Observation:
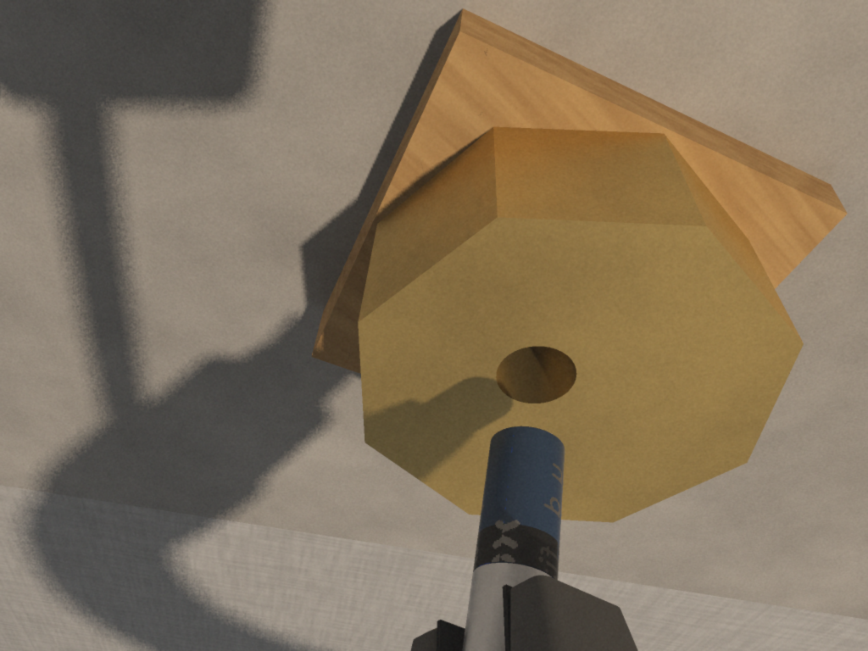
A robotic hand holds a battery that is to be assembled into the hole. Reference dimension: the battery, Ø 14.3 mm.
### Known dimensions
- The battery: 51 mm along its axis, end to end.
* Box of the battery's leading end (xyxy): [490, 424, 564, 465]
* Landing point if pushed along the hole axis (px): [522, 377]
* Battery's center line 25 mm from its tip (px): [515, 570]
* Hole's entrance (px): [536, 375]
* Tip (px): [527, 445]

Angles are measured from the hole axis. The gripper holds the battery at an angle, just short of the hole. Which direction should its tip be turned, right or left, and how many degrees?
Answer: Left, 8 degrees

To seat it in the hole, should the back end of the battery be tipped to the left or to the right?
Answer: right
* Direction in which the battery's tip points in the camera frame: [0.17, -0.74, 0.65]

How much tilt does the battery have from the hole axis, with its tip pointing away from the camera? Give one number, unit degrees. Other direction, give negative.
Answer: -8
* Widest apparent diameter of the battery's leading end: 75 px
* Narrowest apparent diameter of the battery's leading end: 40 px
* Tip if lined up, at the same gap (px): [542, 443]
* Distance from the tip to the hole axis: 0.0029 m
